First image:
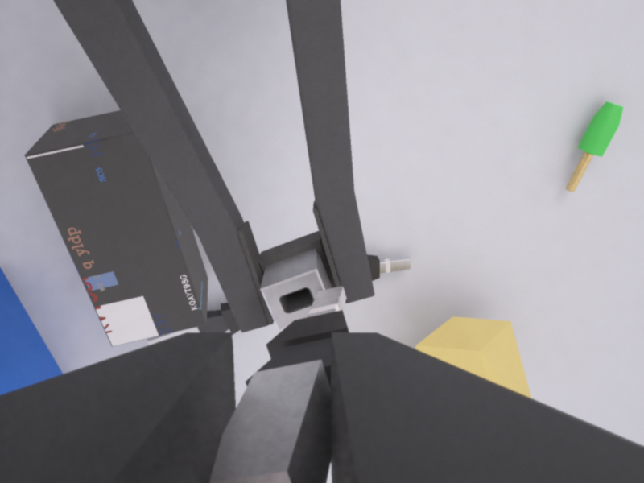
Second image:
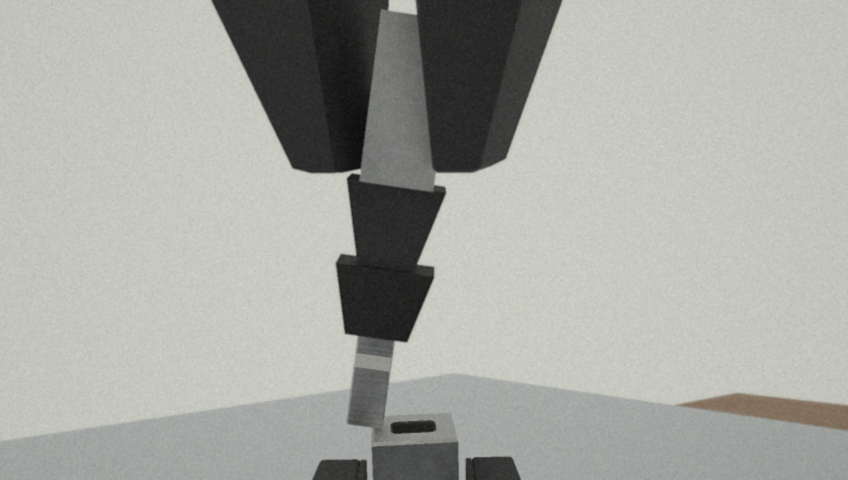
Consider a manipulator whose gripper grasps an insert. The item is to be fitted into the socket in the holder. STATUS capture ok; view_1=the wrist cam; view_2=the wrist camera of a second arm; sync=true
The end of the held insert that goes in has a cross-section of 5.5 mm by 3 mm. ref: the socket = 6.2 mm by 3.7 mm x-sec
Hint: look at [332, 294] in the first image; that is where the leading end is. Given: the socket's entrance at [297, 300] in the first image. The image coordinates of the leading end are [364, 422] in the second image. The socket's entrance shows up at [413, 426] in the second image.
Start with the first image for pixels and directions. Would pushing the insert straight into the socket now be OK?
No. Tilt the insert's back end 10 degrees right, pivoting on its leading end. Turn it 4 degrees counterclockwise, as seen from its back end. Move the insert 7.2 mm left and 1.5 mm to the far side. Then push it straight in.
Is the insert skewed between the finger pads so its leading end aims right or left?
Right
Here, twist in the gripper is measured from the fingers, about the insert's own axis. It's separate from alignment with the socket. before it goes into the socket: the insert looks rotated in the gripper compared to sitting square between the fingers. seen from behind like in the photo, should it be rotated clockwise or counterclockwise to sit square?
clockwise
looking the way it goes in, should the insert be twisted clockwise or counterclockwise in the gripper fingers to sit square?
clockwise
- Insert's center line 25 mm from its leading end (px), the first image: [311, 354]
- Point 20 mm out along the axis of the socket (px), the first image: [293, 344]
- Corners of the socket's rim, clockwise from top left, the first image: [279, 297], [308, 287], [314, 303], [286, 313]
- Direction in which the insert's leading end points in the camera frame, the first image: [0.17, -0.30, 0.94]
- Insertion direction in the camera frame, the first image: [0.00, -0.28, 0.96]
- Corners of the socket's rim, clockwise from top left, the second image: [392, 422], [433, 420], [435, 431], [392, 433]
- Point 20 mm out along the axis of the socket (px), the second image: [409, 297]
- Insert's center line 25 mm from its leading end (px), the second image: [386, 261]
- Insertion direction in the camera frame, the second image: [0.03, 0.98, 0.17]
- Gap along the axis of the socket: 0.6 mm
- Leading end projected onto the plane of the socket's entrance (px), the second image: [365, 426]
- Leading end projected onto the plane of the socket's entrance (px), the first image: [331, 293]
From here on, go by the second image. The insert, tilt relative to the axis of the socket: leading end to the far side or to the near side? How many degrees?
2 degrees to the far side
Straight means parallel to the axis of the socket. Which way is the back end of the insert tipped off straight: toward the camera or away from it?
The back end is tipped toward the camera.
